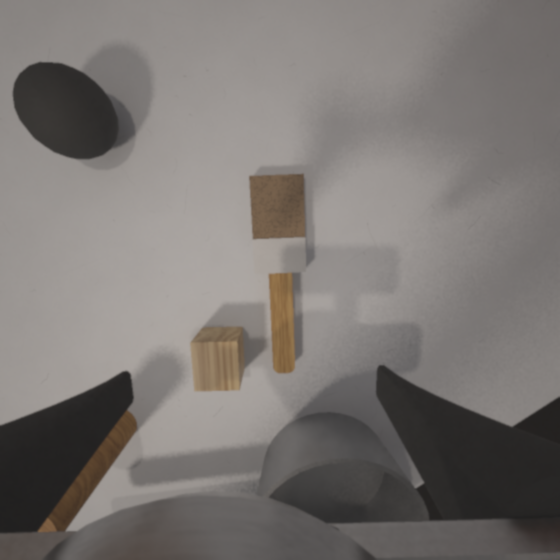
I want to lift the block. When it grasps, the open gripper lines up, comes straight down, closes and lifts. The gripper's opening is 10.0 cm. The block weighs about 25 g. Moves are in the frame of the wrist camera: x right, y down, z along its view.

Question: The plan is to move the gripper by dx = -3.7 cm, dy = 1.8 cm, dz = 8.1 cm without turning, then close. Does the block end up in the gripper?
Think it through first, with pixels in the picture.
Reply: Open fingertips: [144, 365] and [284, 361]
Their height above the table: 3.4 cm
Way in: clear.
Between the pads: nothing. They close 0.3 cm short of it.
Answer: No

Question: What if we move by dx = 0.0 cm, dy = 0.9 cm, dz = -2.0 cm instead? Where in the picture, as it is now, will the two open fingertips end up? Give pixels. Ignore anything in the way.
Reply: [98, 437] and [398, 429]

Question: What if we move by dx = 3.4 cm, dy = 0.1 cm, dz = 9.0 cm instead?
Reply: [244, 338] and [377, 335]

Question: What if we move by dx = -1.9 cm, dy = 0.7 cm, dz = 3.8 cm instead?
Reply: [136, 371] and [317, 367]

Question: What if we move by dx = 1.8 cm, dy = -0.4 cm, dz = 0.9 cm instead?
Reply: [184, 368] and [408, 363]
